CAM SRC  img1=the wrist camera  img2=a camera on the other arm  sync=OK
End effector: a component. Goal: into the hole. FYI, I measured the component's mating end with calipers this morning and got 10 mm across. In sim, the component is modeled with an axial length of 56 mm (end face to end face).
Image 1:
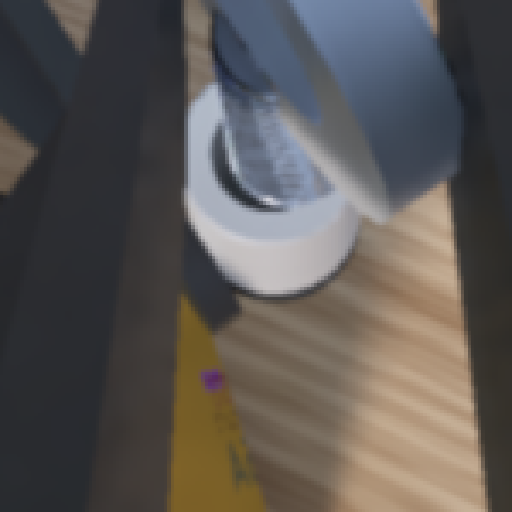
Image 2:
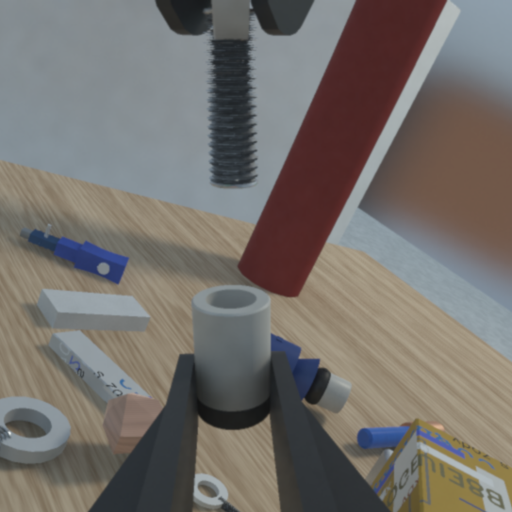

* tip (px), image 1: [291, 145]
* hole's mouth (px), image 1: [271, 151]
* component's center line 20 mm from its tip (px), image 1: [288, 73]
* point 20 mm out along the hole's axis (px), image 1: [266, 89]
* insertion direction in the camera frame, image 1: [-0.05, 0.37, 0.93]
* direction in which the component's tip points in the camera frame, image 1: [-0.05, 0.37, 0.93]
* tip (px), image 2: [234, 184]
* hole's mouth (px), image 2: [231, 298]
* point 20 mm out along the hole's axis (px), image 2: [228, 202]
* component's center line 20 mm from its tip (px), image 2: [231, 74]
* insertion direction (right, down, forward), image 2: [0.00, 0.90, 0.44]
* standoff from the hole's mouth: 22 mm
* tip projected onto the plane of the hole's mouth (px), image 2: [236, 288]
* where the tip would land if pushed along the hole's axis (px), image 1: [294, 209]
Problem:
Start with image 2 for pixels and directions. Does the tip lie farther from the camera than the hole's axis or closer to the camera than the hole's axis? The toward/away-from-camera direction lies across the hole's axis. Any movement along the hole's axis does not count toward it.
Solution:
farther
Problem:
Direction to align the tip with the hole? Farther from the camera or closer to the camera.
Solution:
closer
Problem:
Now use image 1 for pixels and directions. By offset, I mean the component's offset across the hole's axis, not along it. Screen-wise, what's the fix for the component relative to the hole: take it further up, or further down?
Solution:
Take it further up on the screen.
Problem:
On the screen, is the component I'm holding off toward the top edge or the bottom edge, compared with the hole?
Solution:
bottom
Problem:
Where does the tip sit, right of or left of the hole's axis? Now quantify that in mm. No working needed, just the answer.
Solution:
2 mm right
